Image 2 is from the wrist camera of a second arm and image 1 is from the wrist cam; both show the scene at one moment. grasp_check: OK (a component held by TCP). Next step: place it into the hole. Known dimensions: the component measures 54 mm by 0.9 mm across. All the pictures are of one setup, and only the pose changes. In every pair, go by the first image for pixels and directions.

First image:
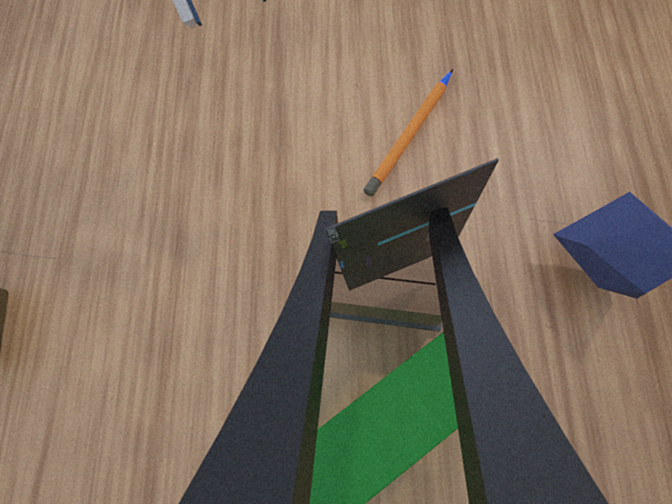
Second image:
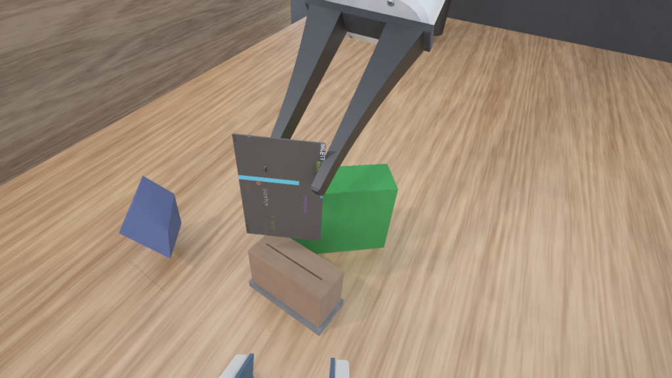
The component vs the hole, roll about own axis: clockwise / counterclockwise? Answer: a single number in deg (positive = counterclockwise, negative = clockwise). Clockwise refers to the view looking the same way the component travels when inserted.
30
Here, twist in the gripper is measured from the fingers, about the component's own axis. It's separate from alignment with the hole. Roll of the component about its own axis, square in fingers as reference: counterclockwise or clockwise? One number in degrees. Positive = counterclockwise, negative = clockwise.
22
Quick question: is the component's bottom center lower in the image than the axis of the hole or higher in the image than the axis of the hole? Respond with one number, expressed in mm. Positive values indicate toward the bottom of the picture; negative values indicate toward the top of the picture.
0.9
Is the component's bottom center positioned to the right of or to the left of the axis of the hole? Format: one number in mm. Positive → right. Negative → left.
8.3
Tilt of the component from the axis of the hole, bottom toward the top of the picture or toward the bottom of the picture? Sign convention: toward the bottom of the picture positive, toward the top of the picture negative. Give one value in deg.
0
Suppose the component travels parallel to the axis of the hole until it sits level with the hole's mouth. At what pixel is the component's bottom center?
(399,279)

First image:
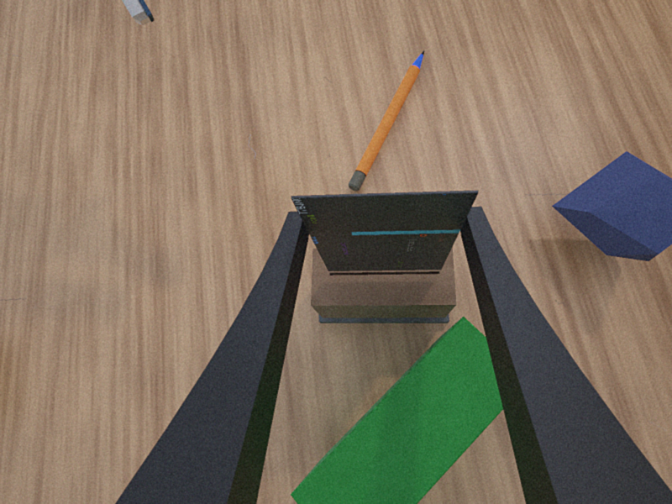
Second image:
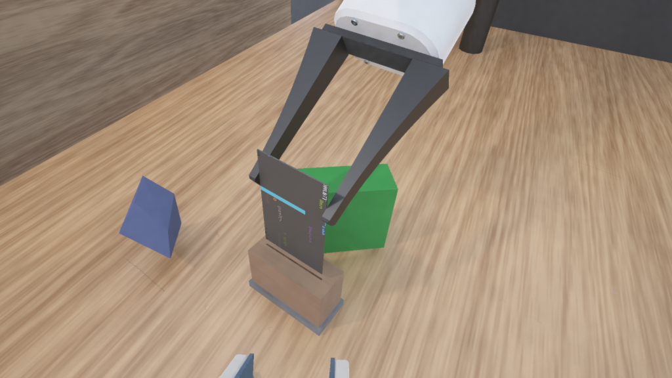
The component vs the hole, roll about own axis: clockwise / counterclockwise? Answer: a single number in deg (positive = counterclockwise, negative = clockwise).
0
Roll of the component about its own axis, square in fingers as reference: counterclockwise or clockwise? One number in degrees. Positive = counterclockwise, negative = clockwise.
0
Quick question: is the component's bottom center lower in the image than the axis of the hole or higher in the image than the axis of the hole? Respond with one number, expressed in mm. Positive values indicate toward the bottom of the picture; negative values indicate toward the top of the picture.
0.0
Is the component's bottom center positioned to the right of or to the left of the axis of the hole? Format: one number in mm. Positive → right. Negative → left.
0.0
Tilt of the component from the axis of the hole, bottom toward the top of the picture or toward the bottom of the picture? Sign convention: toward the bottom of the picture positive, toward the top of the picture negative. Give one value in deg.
0
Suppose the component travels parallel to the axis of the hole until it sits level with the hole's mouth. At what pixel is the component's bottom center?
(384,273)

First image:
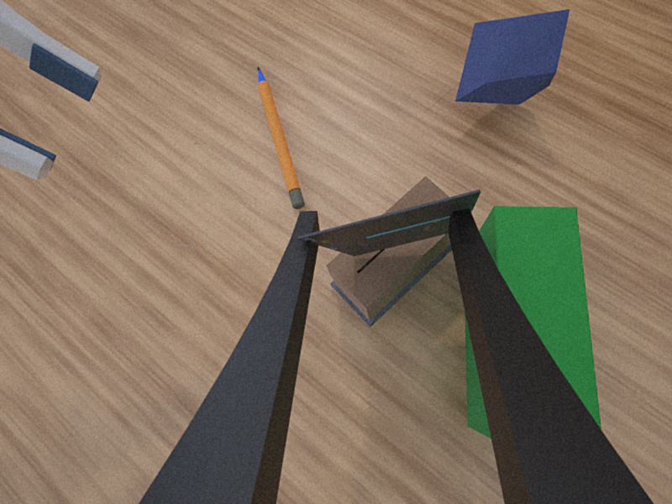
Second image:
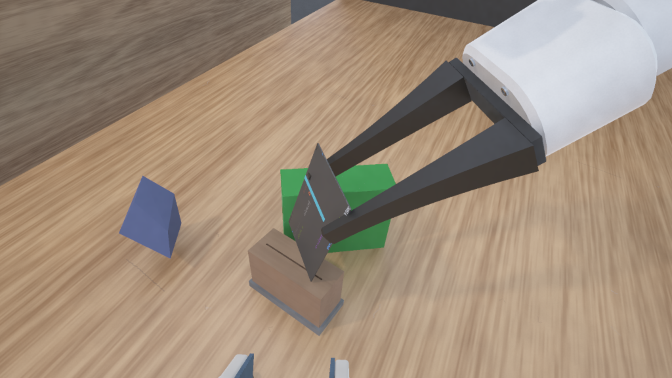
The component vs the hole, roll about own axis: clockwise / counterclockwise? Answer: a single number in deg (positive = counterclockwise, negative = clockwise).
-32
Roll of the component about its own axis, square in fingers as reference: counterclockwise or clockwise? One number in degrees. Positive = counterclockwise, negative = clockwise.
12
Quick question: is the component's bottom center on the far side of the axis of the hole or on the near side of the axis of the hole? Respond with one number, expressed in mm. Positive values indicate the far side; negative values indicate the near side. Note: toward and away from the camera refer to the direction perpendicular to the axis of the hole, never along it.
-4.7
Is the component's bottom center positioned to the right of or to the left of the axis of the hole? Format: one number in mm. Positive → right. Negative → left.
5.4
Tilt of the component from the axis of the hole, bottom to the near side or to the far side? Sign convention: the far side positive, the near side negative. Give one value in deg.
14
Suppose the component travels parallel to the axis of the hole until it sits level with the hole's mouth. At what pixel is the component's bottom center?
(407,246)

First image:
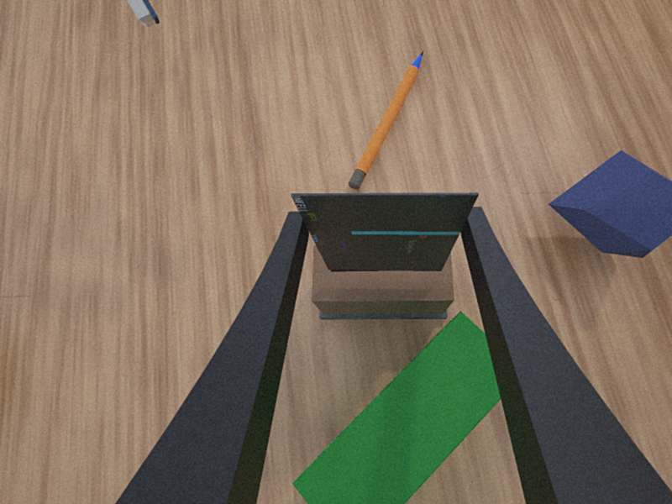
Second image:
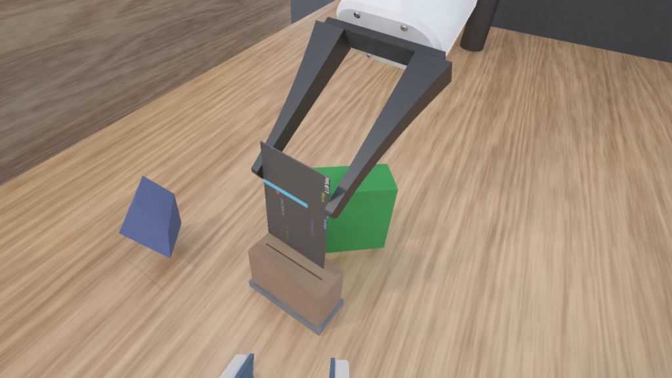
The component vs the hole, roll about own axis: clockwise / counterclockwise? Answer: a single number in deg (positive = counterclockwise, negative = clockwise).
-2
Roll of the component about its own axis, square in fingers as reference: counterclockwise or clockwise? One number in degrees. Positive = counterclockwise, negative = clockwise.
-2
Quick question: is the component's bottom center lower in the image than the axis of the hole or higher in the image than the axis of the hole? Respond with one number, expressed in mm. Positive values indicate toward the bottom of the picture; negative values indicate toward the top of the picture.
2.9
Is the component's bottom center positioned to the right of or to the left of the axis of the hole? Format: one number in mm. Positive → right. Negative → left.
0.3
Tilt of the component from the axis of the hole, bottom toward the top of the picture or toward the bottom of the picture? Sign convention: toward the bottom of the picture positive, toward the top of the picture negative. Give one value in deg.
0
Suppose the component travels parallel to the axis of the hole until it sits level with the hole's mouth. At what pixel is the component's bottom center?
(384,275)
